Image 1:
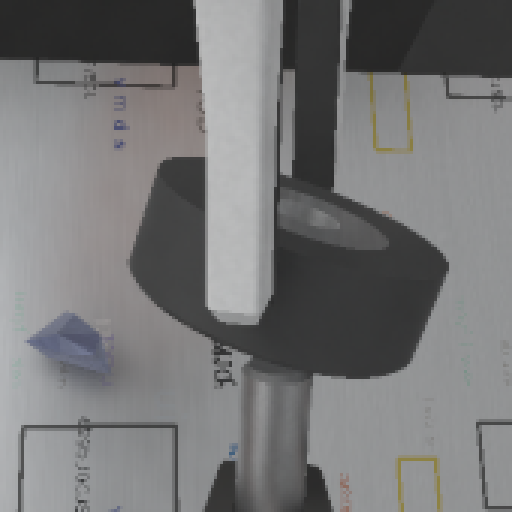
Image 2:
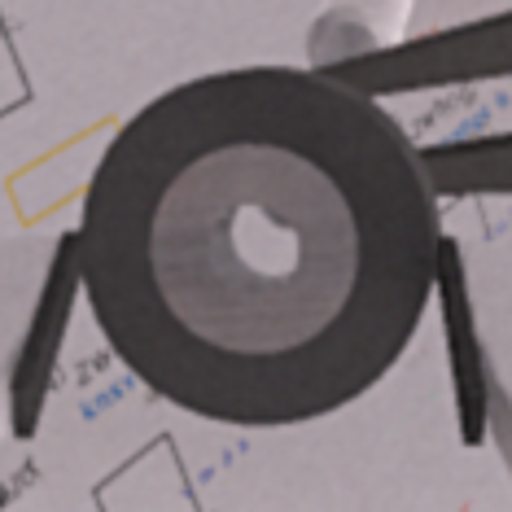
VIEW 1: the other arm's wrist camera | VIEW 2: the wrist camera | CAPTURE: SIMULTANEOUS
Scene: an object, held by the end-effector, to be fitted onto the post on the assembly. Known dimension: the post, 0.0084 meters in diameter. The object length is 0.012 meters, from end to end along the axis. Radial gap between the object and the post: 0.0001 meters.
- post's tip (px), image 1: (277, 365)
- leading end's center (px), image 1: (270, 308)
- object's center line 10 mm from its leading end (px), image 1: (298, 229)
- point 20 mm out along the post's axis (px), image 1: (287, 195)
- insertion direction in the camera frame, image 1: [-0.05, 0.96, 0.26]
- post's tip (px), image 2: (291, 197)
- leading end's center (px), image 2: (273, 233)
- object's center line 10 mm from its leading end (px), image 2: (256, 246)
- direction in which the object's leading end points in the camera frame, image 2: [0.16, -0.10, 0.98]
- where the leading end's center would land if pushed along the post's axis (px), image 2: (283, 209)
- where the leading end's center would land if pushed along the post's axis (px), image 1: (267, 361)
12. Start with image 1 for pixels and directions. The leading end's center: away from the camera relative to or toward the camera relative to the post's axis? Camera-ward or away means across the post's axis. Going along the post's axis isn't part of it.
away
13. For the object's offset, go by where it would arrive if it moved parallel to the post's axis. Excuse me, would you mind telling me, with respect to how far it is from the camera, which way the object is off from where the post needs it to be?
Too far from the camera
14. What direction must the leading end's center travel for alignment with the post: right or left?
right
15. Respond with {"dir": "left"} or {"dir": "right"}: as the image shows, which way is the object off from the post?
{"dir": "left"}
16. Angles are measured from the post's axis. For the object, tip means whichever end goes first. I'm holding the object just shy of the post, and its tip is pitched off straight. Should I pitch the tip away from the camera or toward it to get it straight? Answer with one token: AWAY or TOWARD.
TOWARD
